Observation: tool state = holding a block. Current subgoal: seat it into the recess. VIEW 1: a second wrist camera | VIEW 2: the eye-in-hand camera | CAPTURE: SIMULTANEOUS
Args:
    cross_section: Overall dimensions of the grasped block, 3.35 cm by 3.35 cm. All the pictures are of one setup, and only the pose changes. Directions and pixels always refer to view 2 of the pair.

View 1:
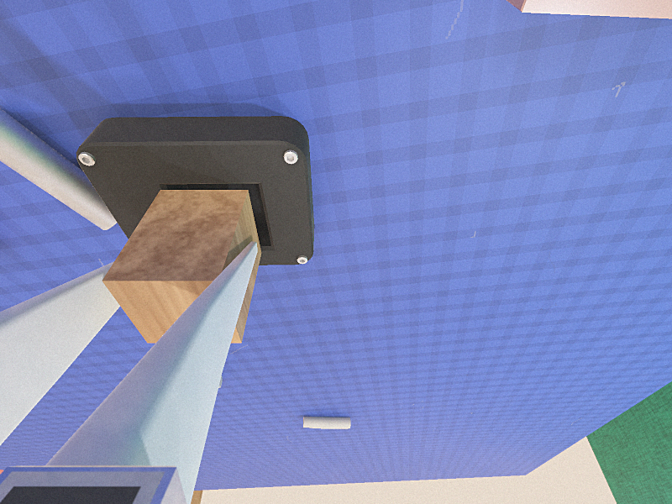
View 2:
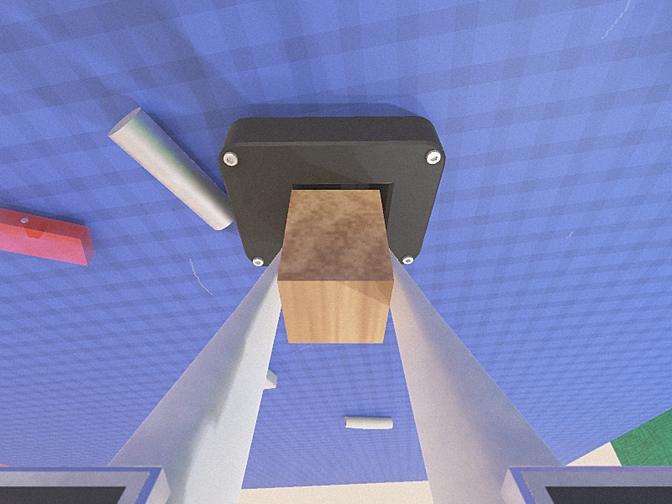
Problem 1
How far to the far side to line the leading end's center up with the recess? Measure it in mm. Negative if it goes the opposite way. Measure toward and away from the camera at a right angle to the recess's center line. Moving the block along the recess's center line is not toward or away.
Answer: 0
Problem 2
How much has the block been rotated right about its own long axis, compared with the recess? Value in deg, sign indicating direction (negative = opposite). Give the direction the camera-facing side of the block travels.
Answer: 0
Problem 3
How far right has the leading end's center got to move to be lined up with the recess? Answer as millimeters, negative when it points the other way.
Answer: 3
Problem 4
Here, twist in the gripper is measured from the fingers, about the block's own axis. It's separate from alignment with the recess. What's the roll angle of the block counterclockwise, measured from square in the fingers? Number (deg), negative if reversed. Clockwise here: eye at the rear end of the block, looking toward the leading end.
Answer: 0
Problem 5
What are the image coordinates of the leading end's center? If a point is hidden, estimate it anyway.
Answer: x=335, y=223

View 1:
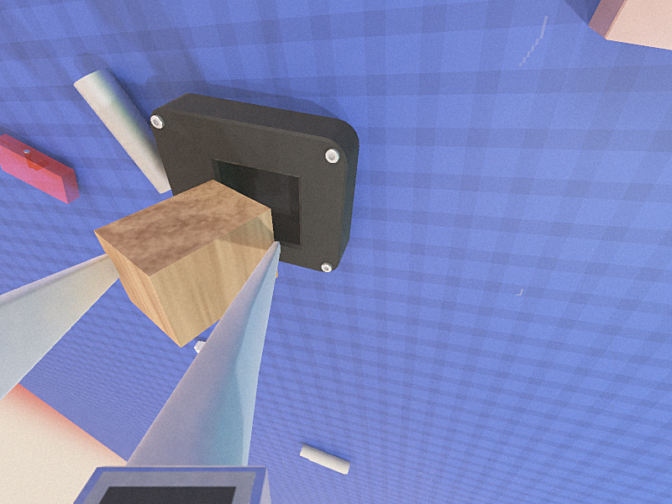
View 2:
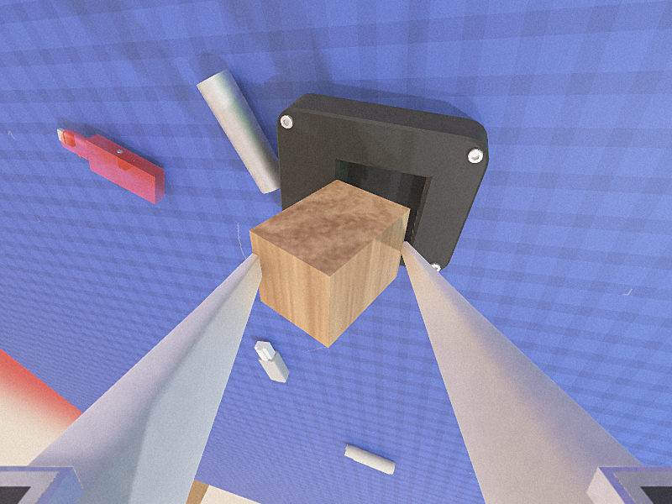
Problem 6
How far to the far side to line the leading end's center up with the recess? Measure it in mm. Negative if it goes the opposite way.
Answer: -4
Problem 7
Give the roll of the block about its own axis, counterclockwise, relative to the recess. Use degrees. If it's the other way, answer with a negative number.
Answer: 3
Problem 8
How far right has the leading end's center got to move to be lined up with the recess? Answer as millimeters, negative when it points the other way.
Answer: 0
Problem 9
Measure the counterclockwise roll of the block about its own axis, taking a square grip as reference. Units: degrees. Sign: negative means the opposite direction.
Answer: -2
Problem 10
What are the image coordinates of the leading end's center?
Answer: x=367, y=228

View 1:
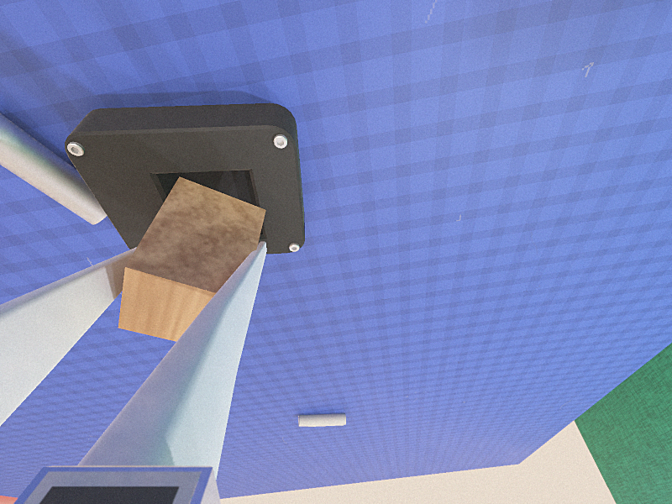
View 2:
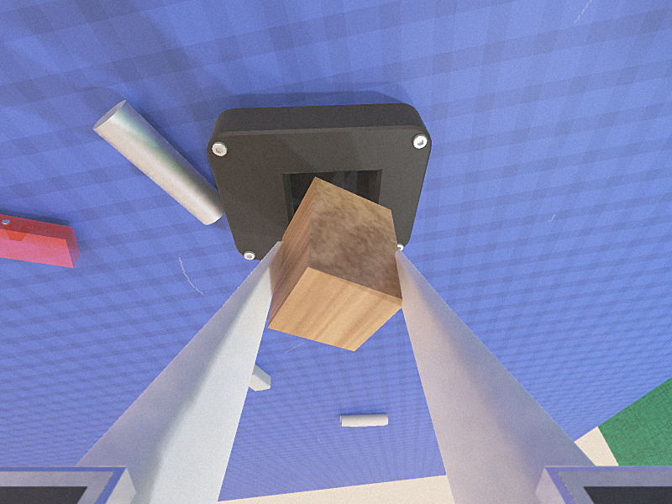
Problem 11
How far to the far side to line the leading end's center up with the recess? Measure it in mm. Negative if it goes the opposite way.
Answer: -3
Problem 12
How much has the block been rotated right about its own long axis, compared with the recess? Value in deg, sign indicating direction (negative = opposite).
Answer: 27
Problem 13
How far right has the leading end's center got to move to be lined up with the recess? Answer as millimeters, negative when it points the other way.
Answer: 0
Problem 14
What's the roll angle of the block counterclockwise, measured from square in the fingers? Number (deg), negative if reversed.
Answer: -27
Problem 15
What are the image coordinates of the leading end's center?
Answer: x=334, y=223

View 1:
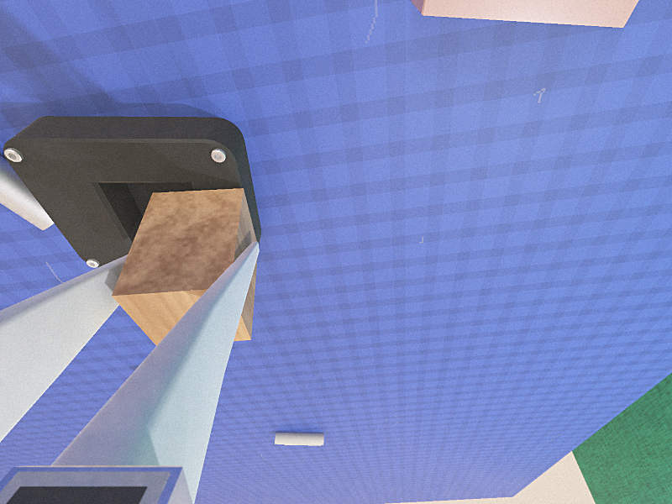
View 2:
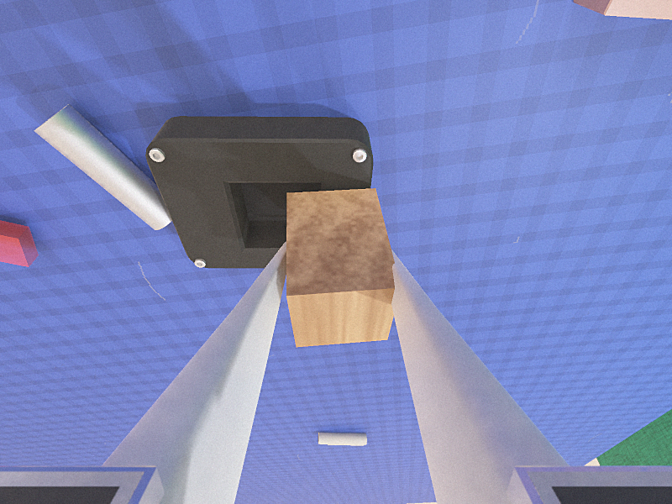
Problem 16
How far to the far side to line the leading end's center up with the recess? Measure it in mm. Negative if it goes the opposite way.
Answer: 3
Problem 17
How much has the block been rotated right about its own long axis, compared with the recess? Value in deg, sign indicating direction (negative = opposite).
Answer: -1
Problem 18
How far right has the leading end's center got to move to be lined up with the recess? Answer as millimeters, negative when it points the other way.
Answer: -22
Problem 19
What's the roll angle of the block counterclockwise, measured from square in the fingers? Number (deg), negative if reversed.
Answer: 0
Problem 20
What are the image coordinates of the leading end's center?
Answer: x=331, y=222

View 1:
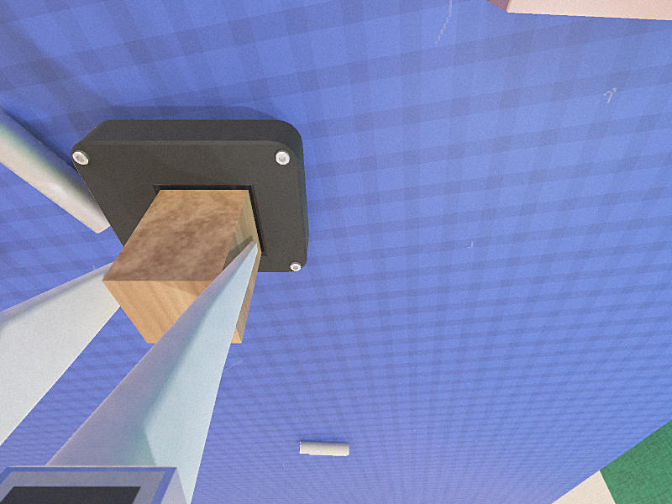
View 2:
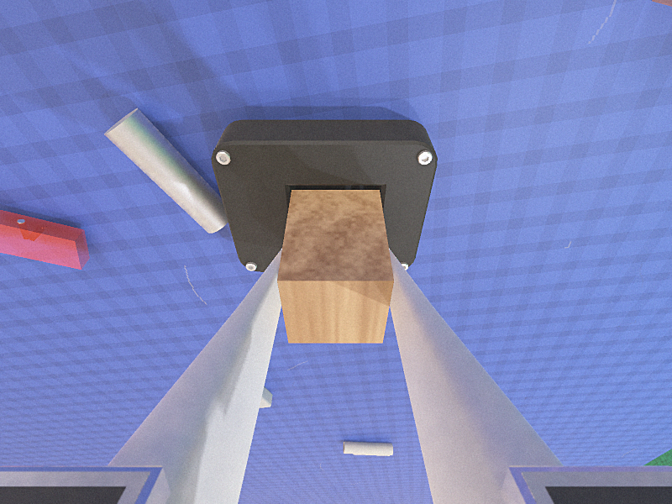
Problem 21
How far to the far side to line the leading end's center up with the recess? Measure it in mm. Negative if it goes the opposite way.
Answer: 0
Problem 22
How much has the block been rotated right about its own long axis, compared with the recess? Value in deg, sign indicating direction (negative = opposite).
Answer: 0
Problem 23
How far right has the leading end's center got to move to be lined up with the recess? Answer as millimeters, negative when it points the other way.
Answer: 0
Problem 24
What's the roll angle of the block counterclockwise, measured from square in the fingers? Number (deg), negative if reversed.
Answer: 0
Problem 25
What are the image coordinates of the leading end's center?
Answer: x=335, y=223
